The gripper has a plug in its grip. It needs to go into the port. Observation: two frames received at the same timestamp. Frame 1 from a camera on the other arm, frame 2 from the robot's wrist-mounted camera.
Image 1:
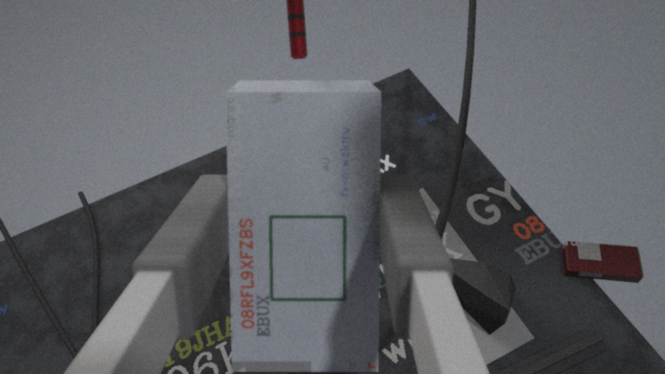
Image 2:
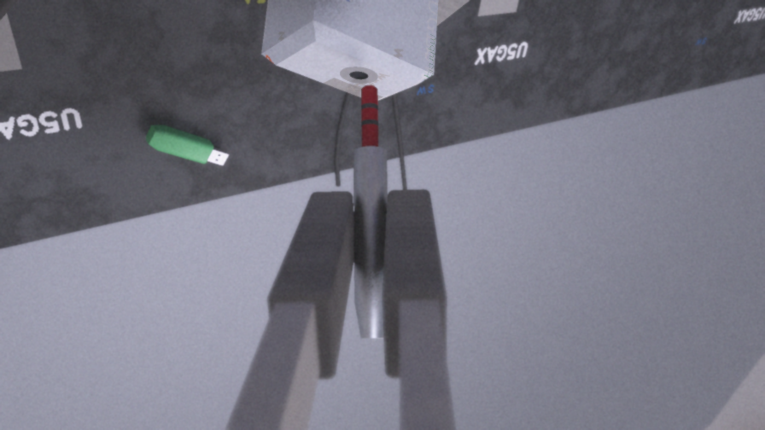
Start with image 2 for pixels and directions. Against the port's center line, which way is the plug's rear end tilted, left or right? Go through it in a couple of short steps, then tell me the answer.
Tip at [369, 87]
50 mm back along its center line: [372, 331]
If it were straight, that would be at [349, 331]
The difference has a component of 23.0 px right
At about 5.23 px/mm, that's 23.0 / 5.23 = 4.4 mm
Its rear end leans asin(4.4 / 50) = 5° that way, so its tip points left
=> right

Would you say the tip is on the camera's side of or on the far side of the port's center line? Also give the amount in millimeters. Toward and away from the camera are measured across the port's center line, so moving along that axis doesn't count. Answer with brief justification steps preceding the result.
Image 2: tip at [369, 87], port at [358, 75]
Image 1: tip at [299, 58], port at [297, 83]
Let g be the gap along the axis, d the offset away from image 2's camera, and s the offset to the right in image 2
s ≈ 2.4 mm
In image 2 it looks 2.2 mm out along the axis: 0.91 g + 0.41 d = 2.2
In image 1 it looks 0.4 mm across the axis (right is positive): -0.52 d - 0.85 s = 0.4
Solving: g = 4.5 mm, d = -4.7 mm
=> 4.7 mm to the camera's side

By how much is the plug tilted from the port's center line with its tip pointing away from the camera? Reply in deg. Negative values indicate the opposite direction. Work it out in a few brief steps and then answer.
If it were straight, the plug would be seen about 67° from end-on
It's seen about 66° from end-on
Its rear end leans 67 - 66 = 1° towards the camera, so its tip points away from the camera
=> 1
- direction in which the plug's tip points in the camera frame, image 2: [-0.02, -0.98, 0.20]
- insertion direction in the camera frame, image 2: [0.07, -0.98, 0.20]
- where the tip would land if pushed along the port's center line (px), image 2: [371, 66]
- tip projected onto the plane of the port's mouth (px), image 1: [299, 81]

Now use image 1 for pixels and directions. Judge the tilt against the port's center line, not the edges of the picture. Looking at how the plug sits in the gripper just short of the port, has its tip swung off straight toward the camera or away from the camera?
Its tip has swung 3° away from the camera.

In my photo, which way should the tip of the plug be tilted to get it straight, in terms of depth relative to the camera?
Toward the camera

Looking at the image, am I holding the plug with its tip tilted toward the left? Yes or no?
No
